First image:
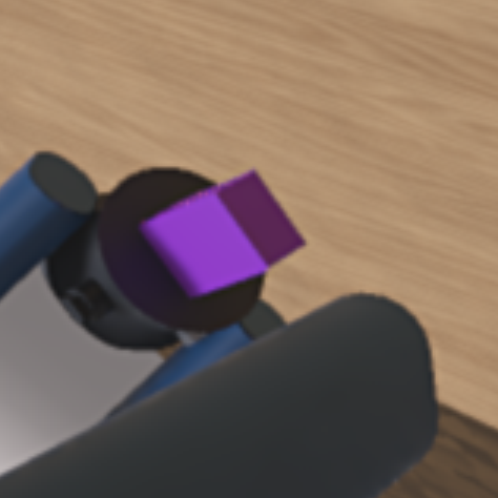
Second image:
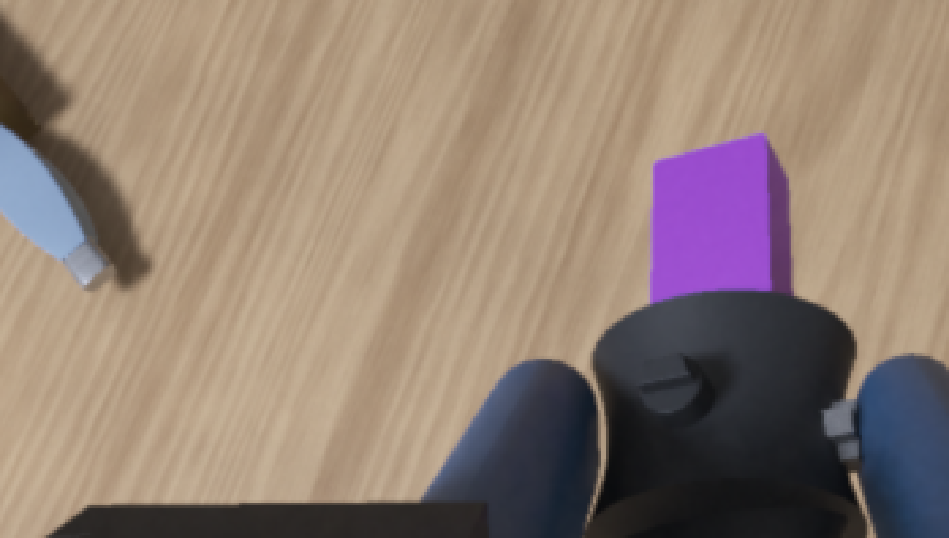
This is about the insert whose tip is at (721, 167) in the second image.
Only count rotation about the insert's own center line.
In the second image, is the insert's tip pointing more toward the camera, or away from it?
Away
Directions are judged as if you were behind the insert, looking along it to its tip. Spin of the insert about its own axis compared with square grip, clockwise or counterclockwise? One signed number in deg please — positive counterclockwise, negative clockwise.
20
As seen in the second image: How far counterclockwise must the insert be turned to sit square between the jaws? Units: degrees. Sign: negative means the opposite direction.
-20
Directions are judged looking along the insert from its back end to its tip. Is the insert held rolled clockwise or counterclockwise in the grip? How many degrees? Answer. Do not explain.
20 degrees counterclockwise
